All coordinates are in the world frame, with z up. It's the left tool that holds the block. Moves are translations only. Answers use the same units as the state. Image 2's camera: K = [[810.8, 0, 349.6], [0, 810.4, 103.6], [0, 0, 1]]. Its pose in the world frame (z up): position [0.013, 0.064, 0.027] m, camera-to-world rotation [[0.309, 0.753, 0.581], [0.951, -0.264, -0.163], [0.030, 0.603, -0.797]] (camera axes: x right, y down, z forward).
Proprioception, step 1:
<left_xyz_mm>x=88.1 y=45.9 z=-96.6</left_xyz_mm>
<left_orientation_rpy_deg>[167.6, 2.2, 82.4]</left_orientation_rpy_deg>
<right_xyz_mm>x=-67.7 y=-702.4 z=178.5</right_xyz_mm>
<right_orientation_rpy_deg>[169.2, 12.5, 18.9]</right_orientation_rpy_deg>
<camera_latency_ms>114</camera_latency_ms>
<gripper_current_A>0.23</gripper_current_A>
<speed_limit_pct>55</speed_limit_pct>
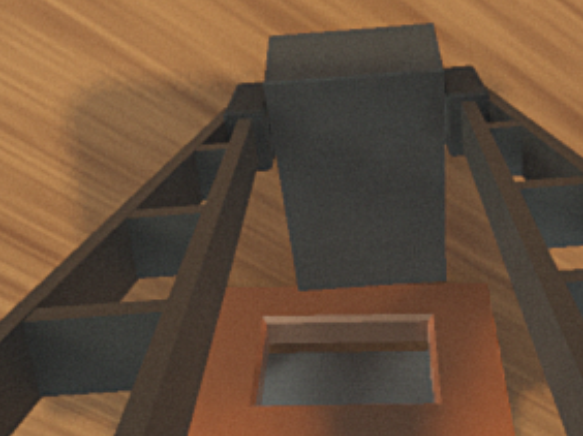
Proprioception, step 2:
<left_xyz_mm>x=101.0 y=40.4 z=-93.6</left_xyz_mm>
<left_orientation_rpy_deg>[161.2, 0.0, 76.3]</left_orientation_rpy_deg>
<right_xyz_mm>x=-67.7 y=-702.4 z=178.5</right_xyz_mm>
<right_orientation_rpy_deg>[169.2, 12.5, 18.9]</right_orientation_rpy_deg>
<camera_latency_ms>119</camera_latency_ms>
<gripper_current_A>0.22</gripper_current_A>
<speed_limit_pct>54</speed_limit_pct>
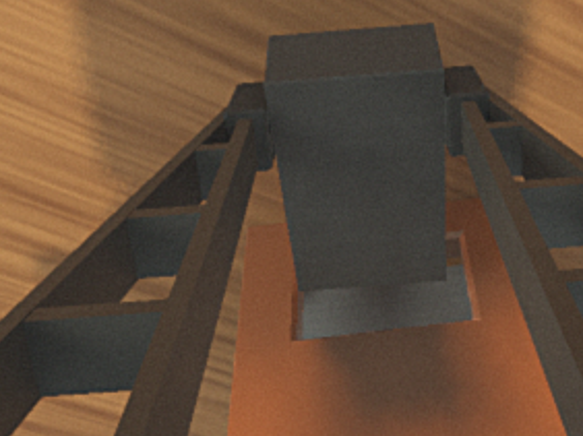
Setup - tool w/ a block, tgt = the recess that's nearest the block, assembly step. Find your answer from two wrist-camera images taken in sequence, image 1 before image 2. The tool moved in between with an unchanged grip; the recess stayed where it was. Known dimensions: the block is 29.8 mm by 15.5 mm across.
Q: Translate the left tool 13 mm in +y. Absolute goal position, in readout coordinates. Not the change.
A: x=101.0 y=53.4 z=-93.6

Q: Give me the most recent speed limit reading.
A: 54%

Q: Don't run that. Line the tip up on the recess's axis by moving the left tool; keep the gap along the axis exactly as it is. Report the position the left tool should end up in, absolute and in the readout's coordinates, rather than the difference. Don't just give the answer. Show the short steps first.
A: Now at x=101.0 y=40.4 z=-93.6
Move by x=0.2 y=1.2 z=-1.0
x: 101.0 + 0.2 = 101.2
y: 40.4 + 1.2 = 41.6
z: -93.6 - 1.0 = -94.6
Answer: x=101.2 y=41.6 z=-94.6
